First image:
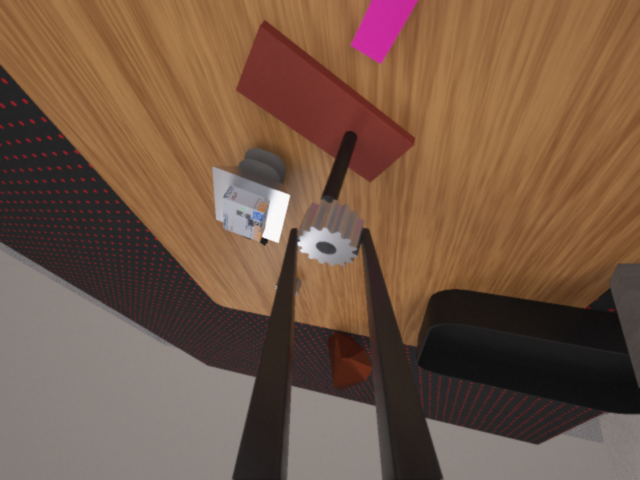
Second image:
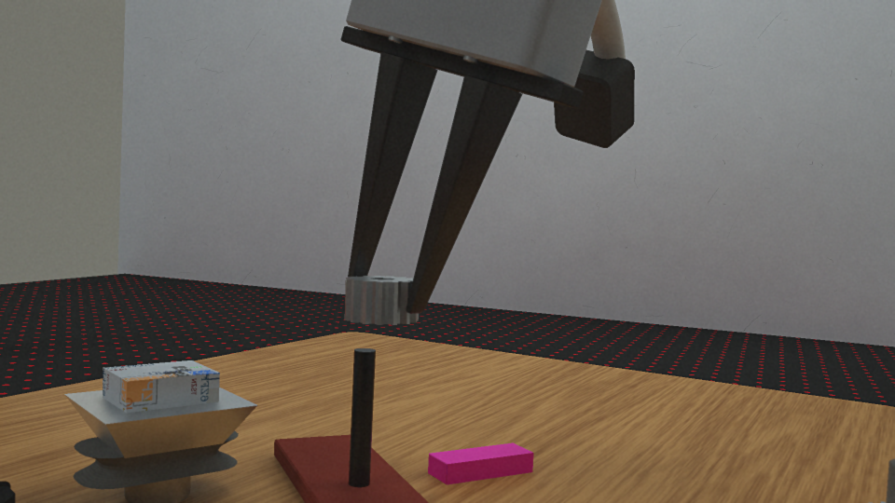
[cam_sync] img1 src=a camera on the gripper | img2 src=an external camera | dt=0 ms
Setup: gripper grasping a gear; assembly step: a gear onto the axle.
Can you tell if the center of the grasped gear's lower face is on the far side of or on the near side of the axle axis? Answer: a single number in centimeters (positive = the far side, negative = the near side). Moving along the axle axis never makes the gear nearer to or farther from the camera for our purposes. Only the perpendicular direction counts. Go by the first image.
-0.3
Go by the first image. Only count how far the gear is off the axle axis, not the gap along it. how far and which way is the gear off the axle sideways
6 mm right
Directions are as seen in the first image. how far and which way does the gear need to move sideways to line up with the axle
6 mm left
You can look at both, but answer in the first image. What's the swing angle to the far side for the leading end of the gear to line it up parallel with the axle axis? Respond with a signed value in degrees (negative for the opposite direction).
0
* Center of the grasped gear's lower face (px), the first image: [335, 221]
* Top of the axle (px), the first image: [328, 201]
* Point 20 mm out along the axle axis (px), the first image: [317, 234]
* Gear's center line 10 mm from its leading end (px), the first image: [329, 238]
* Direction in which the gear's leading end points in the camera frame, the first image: [0.28, -0.79, 0.54]
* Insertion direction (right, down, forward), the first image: [0.26, -0.80, 0.55]
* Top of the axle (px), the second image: [364, 350]
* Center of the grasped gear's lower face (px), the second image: [381, 319]
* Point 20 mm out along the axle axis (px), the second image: [367, 296]
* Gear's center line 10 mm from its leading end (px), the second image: [382, 292]
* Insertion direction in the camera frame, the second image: [-0.05, 1.00, 0.05]
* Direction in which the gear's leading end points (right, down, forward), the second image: [-0.03, 1.00, 0.04]
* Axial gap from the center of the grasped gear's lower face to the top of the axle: 1.2 cm
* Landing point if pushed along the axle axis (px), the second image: [379, 351]
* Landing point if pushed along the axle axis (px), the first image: [341, 201]
